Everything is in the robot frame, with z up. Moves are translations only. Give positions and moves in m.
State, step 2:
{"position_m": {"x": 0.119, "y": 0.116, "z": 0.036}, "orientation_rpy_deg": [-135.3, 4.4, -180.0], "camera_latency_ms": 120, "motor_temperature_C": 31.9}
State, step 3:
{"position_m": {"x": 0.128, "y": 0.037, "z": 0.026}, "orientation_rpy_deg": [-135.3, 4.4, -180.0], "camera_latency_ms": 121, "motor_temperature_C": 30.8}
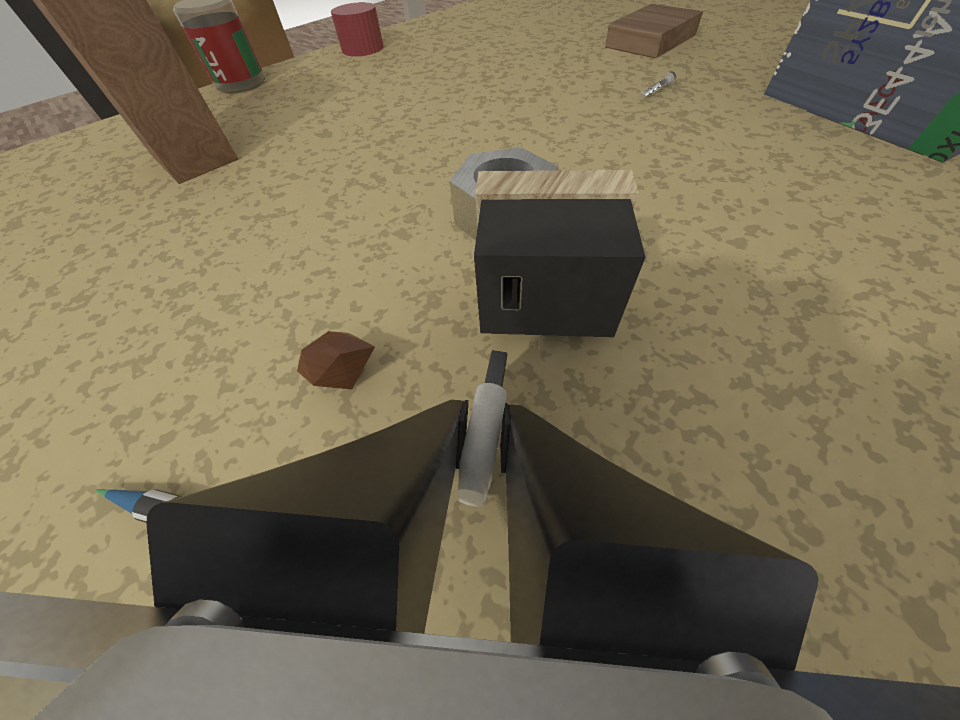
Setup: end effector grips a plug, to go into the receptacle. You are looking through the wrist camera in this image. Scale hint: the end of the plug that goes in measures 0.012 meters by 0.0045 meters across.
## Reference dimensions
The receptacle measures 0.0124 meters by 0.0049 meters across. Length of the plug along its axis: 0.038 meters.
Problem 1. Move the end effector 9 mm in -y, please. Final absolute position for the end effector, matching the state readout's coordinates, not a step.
{"x": 0.128, "y": 0.028, "z": 0.026}

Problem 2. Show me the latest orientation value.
[-135.3, 4.4, -180.0]
